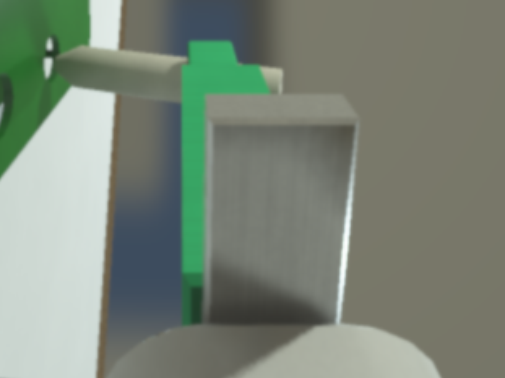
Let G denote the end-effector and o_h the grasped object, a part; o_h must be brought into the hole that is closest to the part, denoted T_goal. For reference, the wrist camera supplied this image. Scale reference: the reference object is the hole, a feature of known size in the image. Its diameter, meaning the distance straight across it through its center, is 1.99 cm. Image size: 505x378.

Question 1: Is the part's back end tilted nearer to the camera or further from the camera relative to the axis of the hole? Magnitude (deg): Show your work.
If it were straight, the part would be seen about 74° from end-on
It's seen about 60° from end-on
Its back end leans 74 - 60 = 14° nearer to the camera, so its leading end points further from the camera
=> 14° nearer
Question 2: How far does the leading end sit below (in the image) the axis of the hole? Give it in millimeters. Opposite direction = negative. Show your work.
Leading end at x=57, y=63, hole at x=52, y=58
Gap along the axis ≈ 3.4 mm
Pushed straight in, it lands at x=49, y=63
Its miss has a component of 5.4 px toward the bottom of the picture
Scale that way ≈ 2.49 px/mm
Offset = 5.4 / 2.49 = 2.2 mm
=> 2.2
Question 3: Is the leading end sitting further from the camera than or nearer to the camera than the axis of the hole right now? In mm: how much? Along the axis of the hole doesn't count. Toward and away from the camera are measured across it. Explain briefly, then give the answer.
Leading end at x=57, y=63, hole at x=52, y=58
Gap along the axis ≈ 3.4 mm
Pushed straight in, it lands at x=49, y=63
Its miss has a component of 3.0 px nearer to the camera
Scale that way ≈ 0.75 px/mm
Offset = 3.0 / 0.75 = 4.0 mm
=> 4.0 mm nearer
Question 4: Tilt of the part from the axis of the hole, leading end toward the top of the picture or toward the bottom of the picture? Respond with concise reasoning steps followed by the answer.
Leading end at x=57, y=63
50 mm back along its center line: x=175, y=79
If it were straight, that would be at x=181, y=65
The difference has a component of 13.5 px toward the bottom of the picture
At about 2.64 px/mm, that's 13.5 / 2.64 = 5.1 mm
Its back end leans asin(5.1 / 50) = 6° that way, so its leading end points toward the top of the picture
=> up
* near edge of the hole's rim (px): x=44, y=57
